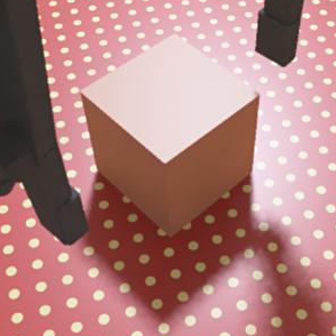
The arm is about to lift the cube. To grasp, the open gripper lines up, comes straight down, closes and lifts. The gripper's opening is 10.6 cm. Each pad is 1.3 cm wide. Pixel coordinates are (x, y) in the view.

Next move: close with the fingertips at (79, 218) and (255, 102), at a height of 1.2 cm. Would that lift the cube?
Yes.
